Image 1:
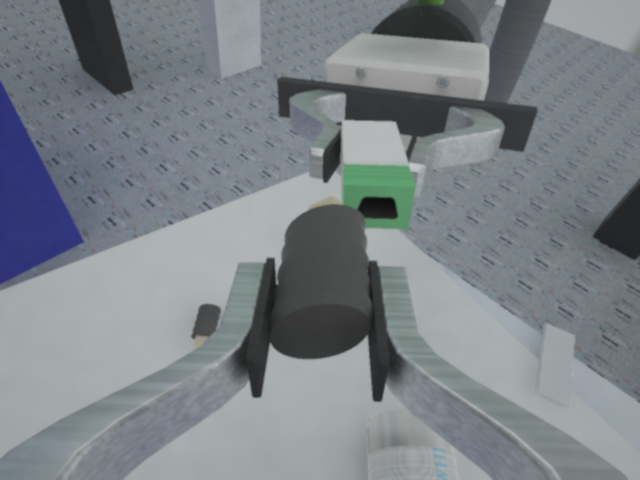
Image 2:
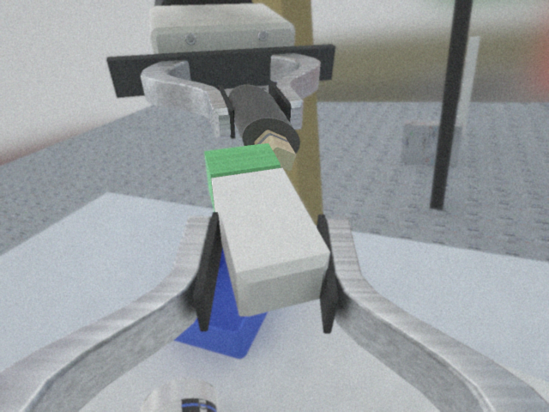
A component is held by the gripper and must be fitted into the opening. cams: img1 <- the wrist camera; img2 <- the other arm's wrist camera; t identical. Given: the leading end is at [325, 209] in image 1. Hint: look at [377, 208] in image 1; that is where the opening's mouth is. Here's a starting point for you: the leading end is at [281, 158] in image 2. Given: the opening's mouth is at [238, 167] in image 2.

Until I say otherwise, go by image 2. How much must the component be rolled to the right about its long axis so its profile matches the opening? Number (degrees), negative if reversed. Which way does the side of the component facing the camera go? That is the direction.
-30

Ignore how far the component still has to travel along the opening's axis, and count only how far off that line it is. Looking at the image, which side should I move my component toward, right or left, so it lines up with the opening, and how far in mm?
Left, 12.7 mm

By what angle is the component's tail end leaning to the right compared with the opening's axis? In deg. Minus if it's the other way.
+1

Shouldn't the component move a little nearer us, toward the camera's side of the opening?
Yes

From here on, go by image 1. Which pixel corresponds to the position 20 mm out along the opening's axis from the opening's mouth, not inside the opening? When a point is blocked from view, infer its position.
[384, 257]

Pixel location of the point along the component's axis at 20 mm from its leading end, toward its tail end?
[323, 258]

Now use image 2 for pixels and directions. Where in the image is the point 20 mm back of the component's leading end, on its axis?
[264, 128]

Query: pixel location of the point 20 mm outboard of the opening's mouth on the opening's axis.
[226, 135]

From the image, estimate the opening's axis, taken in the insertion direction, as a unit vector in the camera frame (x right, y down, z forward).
[0.29, 0.60, -0.75]

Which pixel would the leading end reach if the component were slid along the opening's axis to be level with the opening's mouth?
[282, 161]

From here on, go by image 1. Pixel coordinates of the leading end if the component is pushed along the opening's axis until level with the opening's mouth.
[325, 206]
